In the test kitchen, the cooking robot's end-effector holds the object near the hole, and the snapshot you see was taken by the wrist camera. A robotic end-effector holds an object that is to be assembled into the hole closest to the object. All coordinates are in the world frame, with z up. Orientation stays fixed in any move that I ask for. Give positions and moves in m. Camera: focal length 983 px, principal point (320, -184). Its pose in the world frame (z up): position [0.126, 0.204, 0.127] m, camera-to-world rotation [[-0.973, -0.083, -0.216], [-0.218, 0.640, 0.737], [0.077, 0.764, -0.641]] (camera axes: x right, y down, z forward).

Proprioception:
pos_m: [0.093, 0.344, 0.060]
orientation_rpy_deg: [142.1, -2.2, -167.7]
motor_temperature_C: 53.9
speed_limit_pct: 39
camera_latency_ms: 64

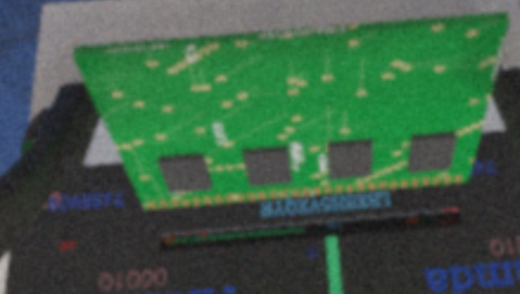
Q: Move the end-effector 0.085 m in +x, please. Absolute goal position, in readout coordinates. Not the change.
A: [0.178, 0.344, 0.060]
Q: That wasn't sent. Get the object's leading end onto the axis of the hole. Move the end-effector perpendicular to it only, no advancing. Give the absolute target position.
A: [0.093, 0.344, 0.060]
